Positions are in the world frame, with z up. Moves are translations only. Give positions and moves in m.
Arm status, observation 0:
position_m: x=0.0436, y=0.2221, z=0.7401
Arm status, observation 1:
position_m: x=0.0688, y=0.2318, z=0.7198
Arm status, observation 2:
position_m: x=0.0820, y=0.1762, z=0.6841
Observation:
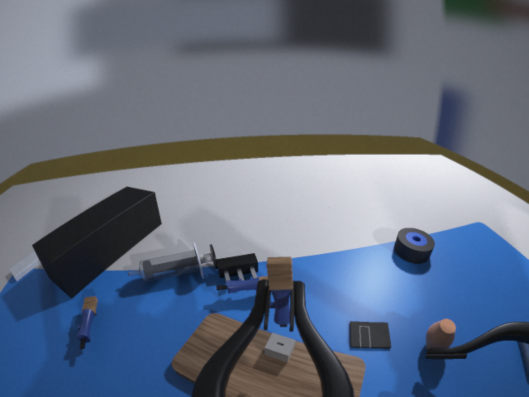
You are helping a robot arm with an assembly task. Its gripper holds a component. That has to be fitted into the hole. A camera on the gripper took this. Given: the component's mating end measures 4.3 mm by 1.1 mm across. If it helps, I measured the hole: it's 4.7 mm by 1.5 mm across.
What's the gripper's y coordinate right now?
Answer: 0.1762
